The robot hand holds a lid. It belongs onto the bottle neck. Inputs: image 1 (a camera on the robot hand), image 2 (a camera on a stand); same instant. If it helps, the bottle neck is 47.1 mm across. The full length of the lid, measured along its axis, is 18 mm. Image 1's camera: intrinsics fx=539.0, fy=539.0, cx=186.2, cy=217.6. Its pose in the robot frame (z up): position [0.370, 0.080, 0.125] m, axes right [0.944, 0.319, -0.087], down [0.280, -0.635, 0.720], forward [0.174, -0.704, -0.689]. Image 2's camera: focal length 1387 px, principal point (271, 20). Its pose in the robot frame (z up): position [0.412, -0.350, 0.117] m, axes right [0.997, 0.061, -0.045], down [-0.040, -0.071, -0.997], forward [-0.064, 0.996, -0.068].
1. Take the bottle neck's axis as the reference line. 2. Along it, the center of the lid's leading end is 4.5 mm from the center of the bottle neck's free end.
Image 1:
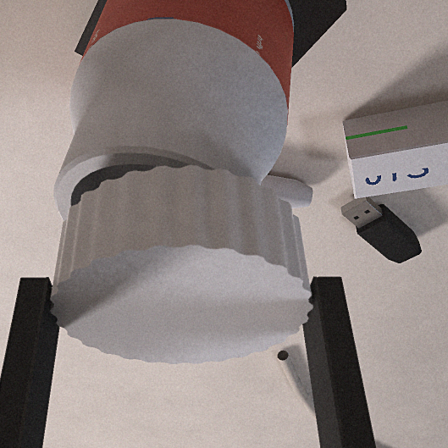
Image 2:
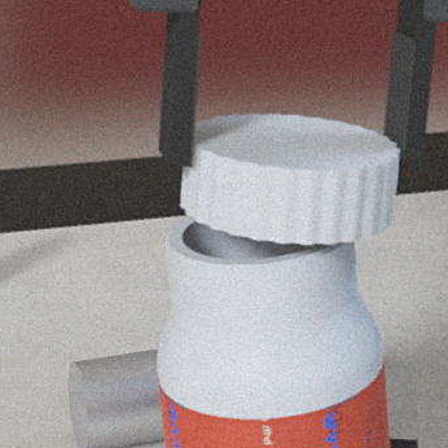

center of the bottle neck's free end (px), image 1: (153, 221)
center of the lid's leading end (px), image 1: (181, 244)
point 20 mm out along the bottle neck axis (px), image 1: (134, 298)
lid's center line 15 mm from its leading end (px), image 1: (181, 304)
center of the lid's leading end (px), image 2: (286, 208)
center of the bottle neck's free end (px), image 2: (258, 229)
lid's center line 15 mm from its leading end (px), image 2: (291, 150)
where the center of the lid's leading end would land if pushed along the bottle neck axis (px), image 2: (288, 226)
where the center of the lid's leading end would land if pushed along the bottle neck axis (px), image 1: (184, 227)
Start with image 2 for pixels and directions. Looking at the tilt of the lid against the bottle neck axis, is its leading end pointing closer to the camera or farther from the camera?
closer
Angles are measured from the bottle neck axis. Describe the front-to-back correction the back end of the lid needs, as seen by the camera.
Leaning toward the camera
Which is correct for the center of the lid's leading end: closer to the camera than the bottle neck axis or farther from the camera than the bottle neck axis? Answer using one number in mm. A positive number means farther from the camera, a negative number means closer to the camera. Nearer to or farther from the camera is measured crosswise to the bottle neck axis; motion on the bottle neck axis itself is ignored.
1
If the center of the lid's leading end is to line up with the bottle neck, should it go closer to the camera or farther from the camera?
closer
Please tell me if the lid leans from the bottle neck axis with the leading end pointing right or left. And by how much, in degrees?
left, 9°
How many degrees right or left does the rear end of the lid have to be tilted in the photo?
9° left.
